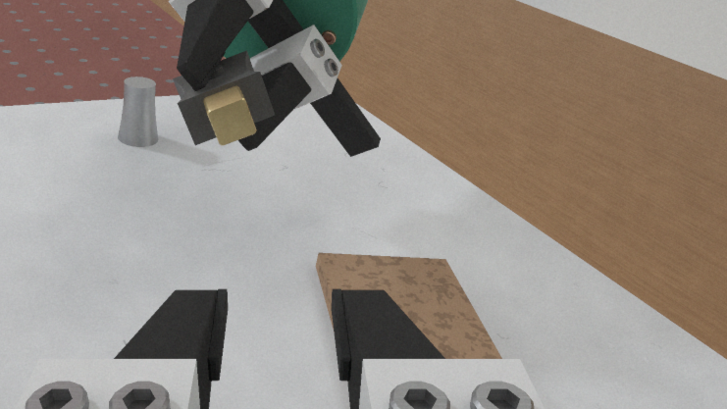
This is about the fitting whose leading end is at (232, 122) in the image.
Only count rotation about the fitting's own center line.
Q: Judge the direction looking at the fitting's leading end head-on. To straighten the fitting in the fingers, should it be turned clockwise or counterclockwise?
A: counterclockwise
